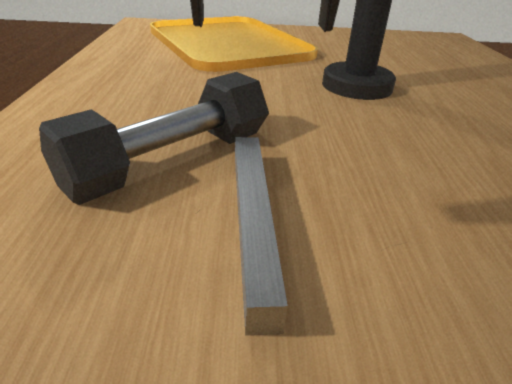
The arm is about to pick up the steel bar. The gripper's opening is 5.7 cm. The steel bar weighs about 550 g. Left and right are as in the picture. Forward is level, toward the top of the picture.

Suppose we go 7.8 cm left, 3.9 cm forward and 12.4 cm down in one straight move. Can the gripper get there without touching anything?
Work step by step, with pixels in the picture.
Path of the gripper's tip: (262, 25) to (148, 185)
Height above the table: 12.6 cm to 0.3 cm
After 11.3 cm, a finger hits the dumbbell at (122, 150).
Answer: No
